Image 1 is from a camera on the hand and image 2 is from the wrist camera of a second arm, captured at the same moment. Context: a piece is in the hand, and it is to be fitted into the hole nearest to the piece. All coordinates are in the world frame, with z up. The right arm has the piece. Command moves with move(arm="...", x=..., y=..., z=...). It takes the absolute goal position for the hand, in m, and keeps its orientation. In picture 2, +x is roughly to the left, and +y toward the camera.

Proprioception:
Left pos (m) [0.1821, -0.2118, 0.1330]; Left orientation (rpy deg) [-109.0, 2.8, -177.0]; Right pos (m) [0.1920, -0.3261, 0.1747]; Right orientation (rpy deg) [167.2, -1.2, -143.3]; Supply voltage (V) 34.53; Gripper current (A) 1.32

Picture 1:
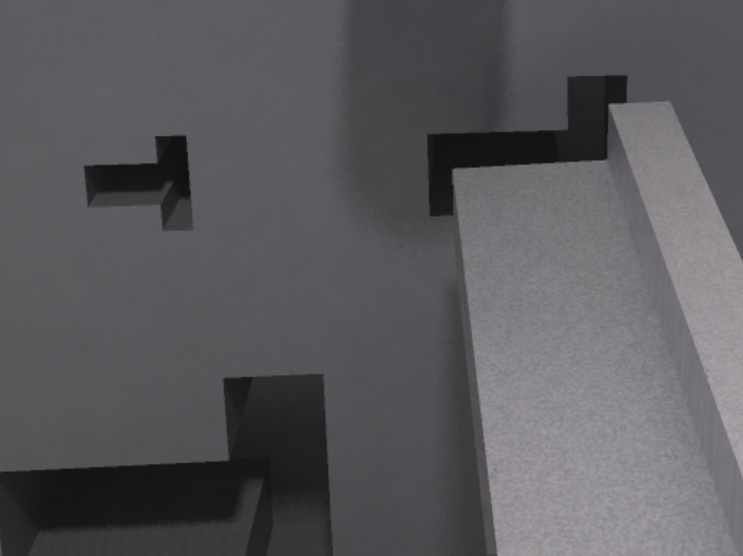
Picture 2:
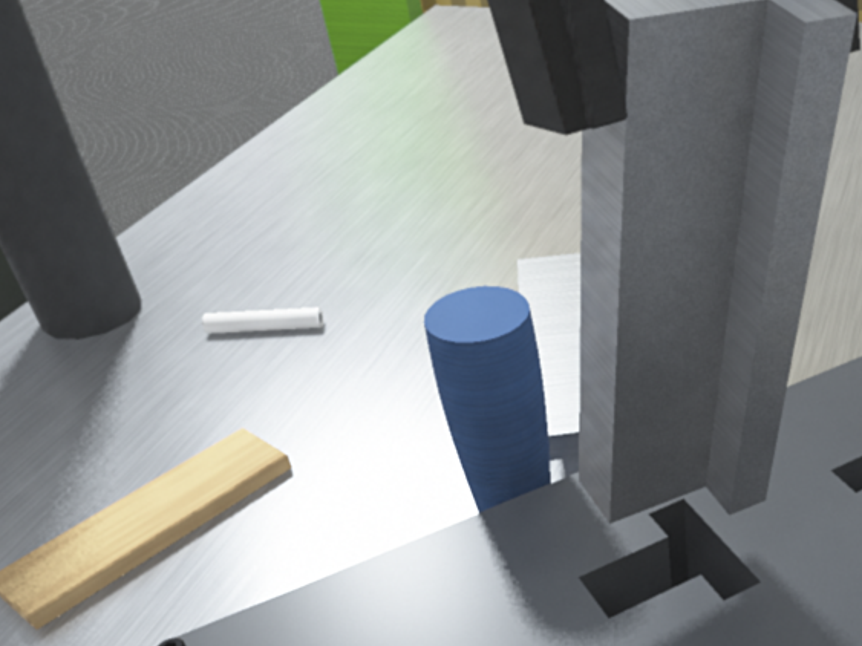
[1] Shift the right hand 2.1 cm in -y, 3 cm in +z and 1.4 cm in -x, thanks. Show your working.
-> Now at [0.1920, -0.3261, 0.1747]
Move by [-0.0140, -0.0210, 0.0300]
x: 0.1920 - 0.0140 = 0.1780
y: -0.3261 - 0.0210 = -0.3471
z: 0.1747 + 0.0300 = 0.2047
Final answer: move(arm="right", x=0.1780, y=-0.3471, z=0.2047)

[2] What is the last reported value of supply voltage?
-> 34.53 V

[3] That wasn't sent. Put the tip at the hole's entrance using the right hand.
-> move(arm="right", x=0.1934, y=-0.3202, z=0.1492)
